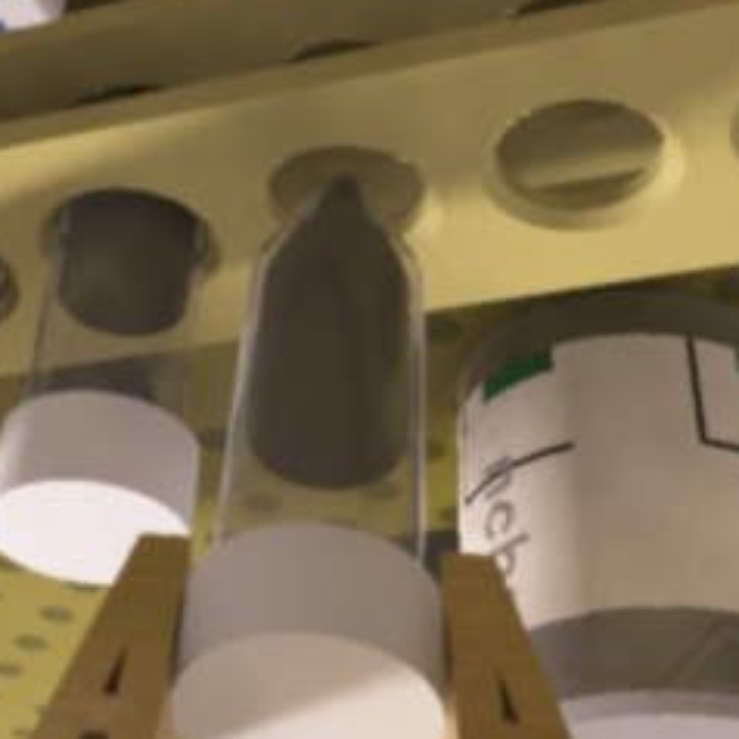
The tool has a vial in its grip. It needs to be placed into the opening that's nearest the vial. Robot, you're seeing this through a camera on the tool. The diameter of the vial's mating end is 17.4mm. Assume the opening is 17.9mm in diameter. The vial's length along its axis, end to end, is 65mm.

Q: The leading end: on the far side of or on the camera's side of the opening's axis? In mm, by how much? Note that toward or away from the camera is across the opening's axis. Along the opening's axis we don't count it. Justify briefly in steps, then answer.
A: Leading end at (343, 187), opening at (345, 210)
Gap along the axis ≈ 0.6 mm
Pushed straight in, it lands at (343, 183)
Its miss has a component of 26.9 px towards the camera
Scale that way ≈ 5.88 px/mm
Offset = 26.9 / 5.88 = 4.6 mm
Answer: 4.6 mm to the camera's side
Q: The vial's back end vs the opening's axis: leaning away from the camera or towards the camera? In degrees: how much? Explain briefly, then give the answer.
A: Leading end at (343, 187)
50 mm back along its center line: (317, 561)
If it were straight, that would be at (325, 628)
The difference has a component of 55.1 px towards the camera
At about 5.43 px/mm, that's 55.1 / 5.43 = 10.1 mm
Its back end leans asin(10.1 / 50) = 12° that way, so its leading end points away from the camera
Answer: 12° towards
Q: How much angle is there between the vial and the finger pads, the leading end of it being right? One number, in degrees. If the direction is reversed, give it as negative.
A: 1
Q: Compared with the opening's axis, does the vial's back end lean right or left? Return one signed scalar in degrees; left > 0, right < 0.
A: 1
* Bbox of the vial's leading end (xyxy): [323, 171, 363, 202]
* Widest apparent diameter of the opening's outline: 163 px
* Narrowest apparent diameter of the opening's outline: 103 px
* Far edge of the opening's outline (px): (343, 259)
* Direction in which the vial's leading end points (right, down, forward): [0.10, -0.58, 0.81]
